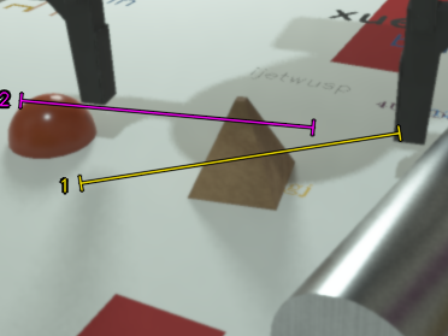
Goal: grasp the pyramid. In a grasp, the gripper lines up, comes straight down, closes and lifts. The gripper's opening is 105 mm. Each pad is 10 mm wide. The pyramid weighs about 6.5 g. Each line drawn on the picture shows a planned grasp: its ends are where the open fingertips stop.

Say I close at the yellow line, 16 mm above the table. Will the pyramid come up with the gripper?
No
